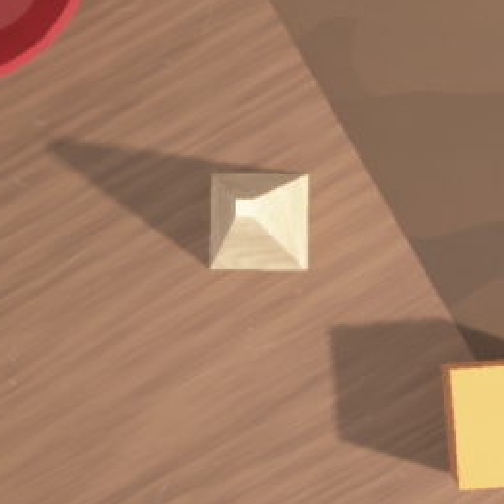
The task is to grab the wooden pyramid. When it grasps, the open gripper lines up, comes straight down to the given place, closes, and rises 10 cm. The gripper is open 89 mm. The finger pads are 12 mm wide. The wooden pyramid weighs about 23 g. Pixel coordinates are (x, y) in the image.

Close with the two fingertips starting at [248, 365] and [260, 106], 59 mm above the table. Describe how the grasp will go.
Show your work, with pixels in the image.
Way in: clear.
The fingers overlap it by 10 mm from their tips.
Width at the pads: 10 mm
Once gripped, the pads press on it about 15° from head-on.
Weight: about 23 g
Center of mass: [255, 218], 1 mm horizontally from the middle of where it's gripped
The pads can hold that.
Answer: It's held firmly, and lifts cleanly.
